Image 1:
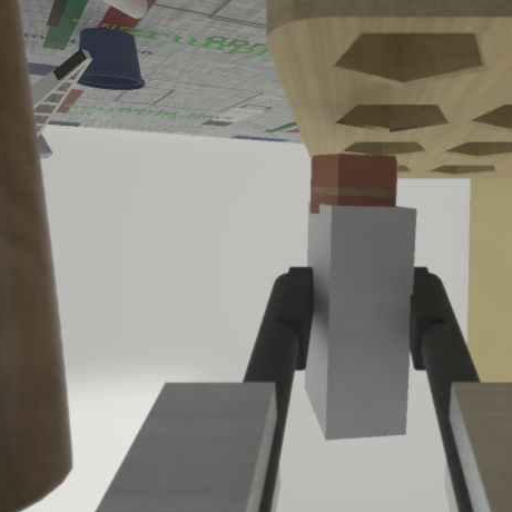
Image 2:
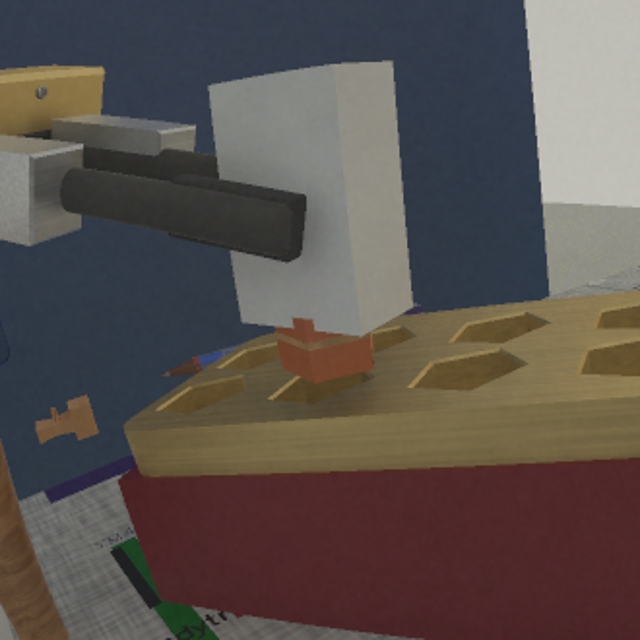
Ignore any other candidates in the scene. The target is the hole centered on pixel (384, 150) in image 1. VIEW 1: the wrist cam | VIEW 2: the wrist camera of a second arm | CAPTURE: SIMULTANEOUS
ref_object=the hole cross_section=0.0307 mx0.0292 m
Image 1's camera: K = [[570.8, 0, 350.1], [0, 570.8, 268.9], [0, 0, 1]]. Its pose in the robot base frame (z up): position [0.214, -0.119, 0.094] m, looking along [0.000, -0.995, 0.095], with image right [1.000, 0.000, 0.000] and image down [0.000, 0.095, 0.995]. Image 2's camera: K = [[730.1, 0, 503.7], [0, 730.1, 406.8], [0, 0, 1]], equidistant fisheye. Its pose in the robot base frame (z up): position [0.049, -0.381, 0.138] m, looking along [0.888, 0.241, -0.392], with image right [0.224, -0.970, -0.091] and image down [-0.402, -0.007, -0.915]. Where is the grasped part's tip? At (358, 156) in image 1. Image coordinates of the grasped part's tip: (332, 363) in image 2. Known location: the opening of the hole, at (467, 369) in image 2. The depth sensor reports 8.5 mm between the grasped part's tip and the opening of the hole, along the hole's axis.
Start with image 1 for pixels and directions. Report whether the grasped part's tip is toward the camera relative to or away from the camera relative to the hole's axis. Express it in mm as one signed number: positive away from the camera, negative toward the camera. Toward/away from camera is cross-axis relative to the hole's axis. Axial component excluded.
-35
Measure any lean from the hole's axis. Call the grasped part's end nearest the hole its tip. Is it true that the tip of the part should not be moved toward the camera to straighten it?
Yes
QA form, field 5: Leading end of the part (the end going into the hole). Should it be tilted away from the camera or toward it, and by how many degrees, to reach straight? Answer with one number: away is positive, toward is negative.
7°
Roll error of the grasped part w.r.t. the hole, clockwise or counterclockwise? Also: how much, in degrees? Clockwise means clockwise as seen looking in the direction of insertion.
13° clockwise
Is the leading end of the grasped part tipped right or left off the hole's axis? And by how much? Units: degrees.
2° right
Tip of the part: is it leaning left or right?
Right.
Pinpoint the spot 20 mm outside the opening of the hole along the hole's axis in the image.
(384, 206)
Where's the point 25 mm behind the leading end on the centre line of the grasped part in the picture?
(356, 241)
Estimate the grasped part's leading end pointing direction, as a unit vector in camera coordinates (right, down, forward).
[0.03, -0.99, -0.15]
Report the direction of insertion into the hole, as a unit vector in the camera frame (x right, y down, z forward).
[0.00, -1.00, -0.01]
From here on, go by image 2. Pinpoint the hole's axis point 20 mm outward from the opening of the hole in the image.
(453, 298)
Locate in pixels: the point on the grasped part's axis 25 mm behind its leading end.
(320, 275)
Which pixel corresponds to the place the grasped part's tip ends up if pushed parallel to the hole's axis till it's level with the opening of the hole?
(340, 392)
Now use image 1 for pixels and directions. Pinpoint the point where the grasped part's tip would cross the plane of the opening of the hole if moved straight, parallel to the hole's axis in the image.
(358, 127)
